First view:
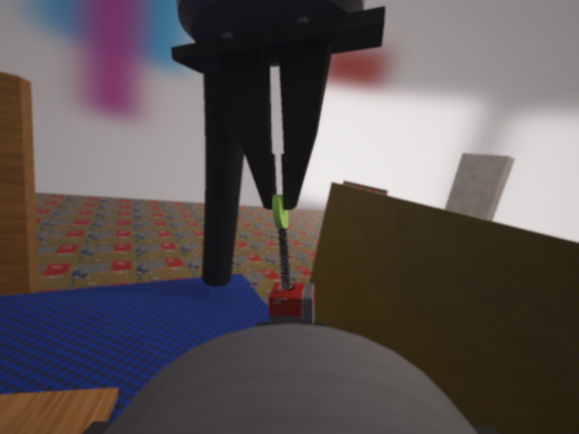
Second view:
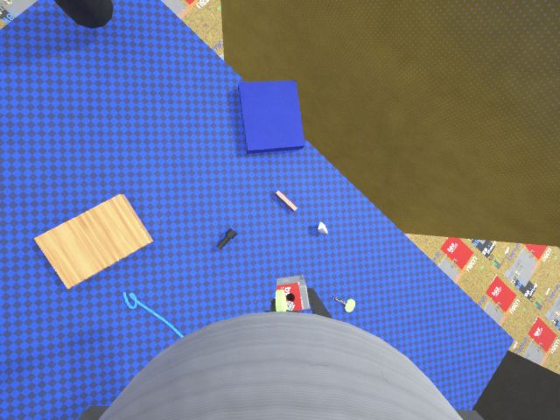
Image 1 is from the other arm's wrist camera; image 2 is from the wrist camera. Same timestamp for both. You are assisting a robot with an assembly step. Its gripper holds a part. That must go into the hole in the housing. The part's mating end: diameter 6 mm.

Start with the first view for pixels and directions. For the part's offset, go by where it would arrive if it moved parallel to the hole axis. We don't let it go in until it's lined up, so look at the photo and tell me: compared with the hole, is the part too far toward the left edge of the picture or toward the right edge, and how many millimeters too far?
Toward the left edge, 1.5 mm
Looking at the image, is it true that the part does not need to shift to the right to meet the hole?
No
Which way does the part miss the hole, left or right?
left
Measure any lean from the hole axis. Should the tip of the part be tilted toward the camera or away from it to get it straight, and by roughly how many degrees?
Away from the camera, 16°
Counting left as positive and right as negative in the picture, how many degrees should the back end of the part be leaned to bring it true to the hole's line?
-3°
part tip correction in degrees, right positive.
-3
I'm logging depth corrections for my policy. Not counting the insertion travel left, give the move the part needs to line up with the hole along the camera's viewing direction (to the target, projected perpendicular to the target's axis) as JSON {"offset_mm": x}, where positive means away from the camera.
{"offset_mm": 4.3}
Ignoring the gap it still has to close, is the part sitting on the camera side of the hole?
Yes
